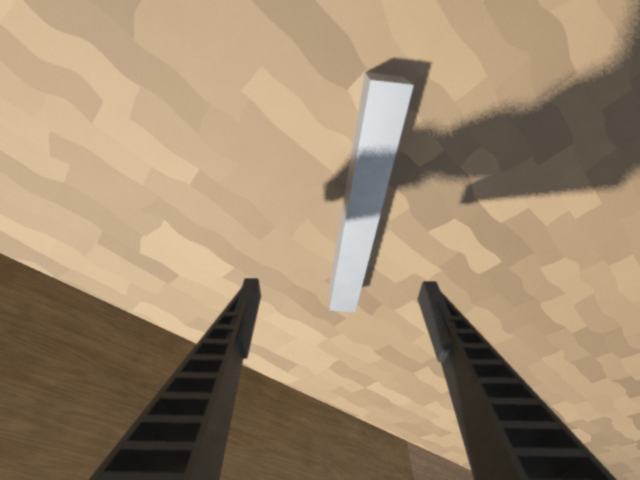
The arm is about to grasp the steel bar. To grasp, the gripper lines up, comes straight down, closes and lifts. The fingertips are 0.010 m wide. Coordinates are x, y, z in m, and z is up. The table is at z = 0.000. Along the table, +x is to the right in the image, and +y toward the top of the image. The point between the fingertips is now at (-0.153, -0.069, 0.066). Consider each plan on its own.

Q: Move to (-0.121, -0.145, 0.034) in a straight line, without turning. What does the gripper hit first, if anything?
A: Nothing

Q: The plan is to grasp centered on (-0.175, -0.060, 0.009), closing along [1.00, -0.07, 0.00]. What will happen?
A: A finger hits the steel bar on the way in.

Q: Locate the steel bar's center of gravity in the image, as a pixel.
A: (359, 215)
